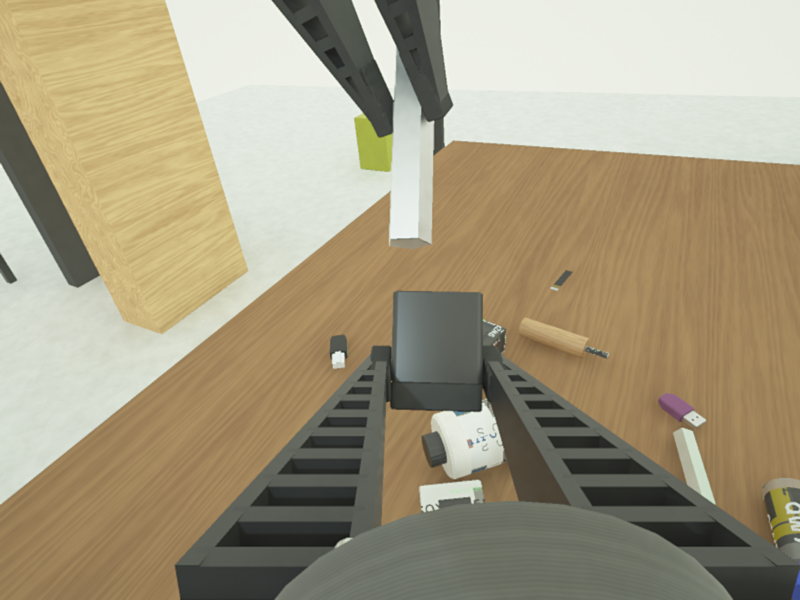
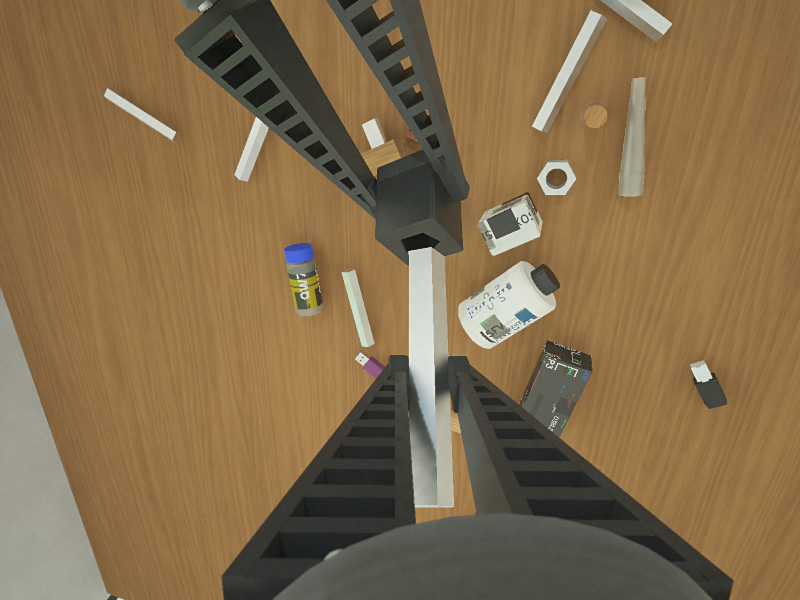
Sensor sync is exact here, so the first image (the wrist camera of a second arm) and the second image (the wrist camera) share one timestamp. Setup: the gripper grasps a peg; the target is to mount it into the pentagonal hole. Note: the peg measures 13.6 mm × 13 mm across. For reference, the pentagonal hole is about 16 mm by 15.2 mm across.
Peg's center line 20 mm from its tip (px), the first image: (410,181)
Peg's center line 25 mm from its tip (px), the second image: (426,319)
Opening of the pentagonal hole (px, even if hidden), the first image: (436,297)
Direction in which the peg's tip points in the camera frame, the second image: [0.01, -0.91, 0.42]
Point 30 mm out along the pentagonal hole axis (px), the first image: (438,210)
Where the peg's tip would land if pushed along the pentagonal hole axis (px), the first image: (407,291)
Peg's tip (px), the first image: (408,243)
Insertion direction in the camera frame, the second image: [0.01, -0.90, 0.43]
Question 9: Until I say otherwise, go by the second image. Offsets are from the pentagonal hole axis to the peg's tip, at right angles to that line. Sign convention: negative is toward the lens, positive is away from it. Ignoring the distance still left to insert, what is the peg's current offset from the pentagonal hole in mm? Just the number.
-16.1
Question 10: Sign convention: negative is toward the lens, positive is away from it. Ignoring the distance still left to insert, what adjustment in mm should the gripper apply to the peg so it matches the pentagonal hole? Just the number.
16.1
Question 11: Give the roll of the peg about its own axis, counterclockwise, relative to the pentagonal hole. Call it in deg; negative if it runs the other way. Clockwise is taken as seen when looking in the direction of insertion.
-10.9
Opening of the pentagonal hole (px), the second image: (419,244)
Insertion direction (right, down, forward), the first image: [-0.03, 0.99, -0.15]
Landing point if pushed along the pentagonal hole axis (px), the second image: (424,222)
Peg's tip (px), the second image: (424,256)
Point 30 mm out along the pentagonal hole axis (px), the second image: (420,312)
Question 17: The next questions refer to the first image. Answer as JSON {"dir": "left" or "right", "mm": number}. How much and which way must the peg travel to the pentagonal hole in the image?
{"dir": "right", "mm": 9.4}
